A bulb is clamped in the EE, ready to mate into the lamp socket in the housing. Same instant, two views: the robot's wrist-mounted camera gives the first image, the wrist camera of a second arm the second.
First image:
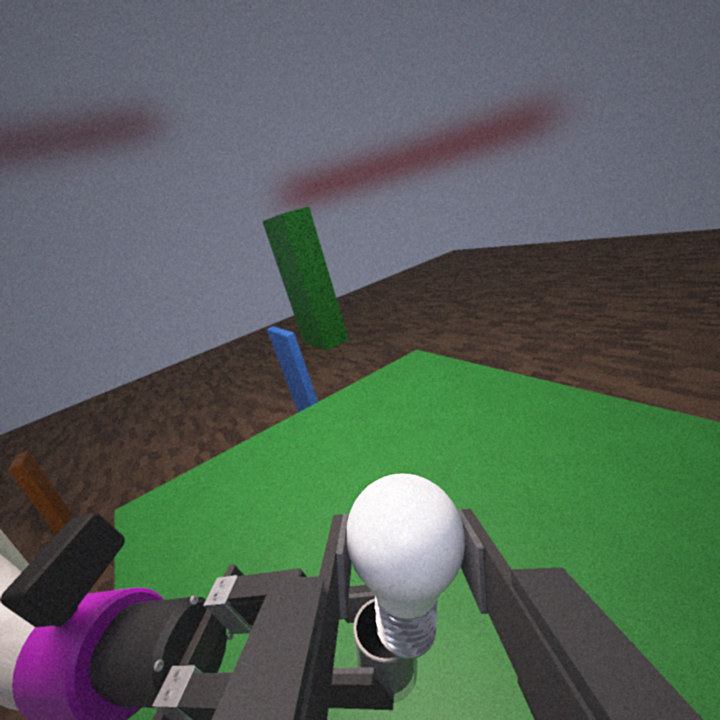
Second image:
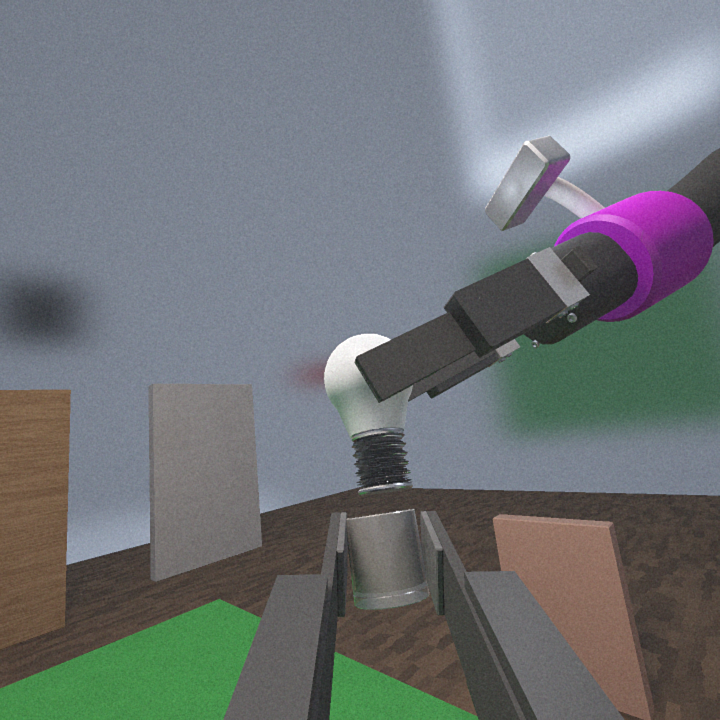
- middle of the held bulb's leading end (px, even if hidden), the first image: (406, 628)
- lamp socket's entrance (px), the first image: (384, 626)
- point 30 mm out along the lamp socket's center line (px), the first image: (382, 580)
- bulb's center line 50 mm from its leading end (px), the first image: (404, 543)
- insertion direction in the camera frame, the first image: [0.07, 0.92, 0.38]
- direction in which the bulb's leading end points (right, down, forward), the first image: [0.06, 0.92, 0.38]
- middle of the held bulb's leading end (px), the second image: (385, 491)
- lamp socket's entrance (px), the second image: (379, 514)
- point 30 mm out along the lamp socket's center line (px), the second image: (368, 441)
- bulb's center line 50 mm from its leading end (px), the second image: (369, 386)
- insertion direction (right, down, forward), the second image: [0.14, 0.92, -0.38]
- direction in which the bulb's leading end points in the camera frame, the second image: [0.13, 0.92, -0.38]
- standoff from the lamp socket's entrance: 9 mm
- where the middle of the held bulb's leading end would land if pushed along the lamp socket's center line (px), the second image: (389, 512)
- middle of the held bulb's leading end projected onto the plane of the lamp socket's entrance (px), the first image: (407, 641)
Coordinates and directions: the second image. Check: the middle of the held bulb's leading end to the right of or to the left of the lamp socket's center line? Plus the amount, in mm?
right, 4 mm
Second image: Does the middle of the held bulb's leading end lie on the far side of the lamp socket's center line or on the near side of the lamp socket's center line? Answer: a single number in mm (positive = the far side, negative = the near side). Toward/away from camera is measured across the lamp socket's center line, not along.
11
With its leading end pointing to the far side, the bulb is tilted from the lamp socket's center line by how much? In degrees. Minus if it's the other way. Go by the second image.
0
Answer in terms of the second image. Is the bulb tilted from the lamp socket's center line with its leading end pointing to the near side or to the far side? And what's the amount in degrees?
0°
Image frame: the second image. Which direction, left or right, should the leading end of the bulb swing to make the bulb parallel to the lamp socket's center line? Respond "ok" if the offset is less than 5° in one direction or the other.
ok
